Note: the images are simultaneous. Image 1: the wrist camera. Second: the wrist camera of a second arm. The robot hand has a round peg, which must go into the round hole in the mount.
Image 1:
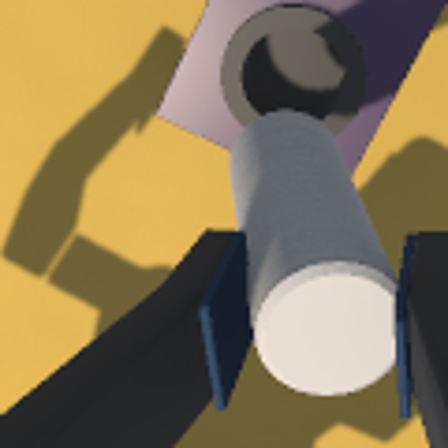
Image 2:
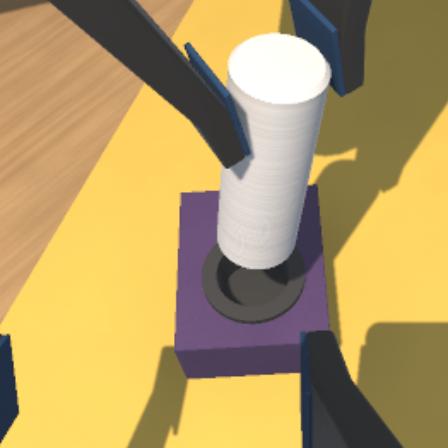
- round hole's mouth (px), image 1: [293, 78]
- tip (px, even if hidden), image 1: [284, 161]
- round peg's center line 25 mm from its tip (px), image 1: [297, 208]
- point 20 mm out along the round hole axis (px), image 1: [287, 104]
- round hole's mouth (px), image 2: [253, 272]
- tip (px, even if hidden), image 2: [256, 238]
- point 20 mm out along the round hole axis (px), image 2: [248, 245]
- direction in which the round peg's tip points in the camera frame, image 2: [-0.10, 0.63, 0.77]
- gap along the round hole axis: 35.6 mm
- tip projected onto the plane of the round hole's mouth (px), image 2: [263, 288]
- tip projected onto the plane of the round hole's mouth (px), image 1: [294, 107]
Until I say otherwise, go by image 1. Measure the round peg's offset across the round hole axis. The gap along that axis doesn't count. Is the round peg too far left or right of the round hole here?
right
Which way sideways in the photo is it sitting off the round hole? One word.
right
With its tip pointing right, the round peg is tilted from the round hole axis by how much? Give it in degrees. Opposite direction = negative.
-10
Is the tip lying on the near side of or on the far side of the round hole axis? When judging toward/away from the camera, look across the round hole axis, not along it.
far side
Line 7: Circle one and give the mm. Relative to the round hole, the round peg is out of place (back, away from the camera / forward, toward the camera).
Back, away from the camera, 7.4 mm
